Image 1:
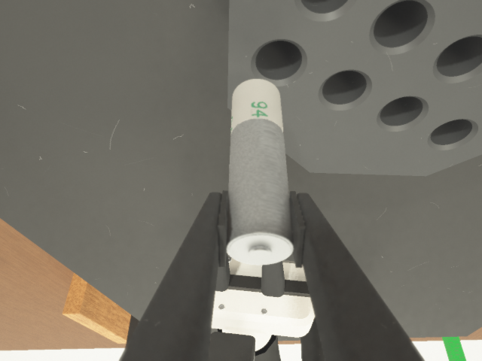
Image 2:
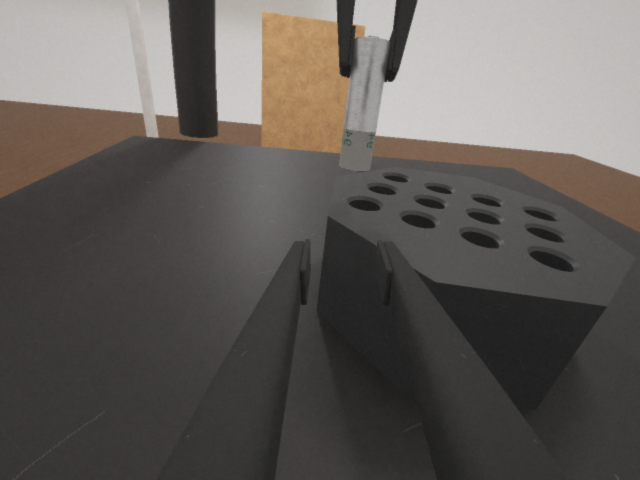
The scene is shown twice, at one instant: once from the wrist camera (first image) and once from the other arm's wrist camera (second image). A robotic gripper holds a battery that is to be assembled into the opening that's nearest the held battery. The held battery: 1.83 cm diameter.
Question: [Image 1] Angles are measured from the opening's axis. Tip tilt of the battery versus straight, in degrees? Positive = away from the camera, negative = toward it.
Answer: +4°
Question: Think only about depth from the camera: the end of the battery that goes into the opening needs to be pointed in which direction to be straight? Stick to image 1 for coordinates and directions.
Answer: Toward the camera
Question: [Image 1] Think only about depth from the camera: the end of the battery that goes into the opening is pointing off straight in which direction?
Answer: Away from the camera
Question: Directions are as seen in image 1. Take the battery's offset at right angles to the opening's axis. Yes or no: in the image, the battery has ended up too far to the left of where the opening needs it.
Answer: Yes
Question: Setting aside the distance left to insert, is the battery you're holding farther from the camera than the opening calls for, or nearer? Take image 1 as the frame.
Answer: Nearer
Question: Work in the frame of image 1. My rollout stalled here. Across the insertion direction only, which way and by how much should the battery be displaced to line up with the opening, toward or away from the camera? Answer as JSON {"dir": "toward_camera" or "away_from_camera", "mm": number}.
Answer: {"dir": "away_from_camera", "mm": 1.3}
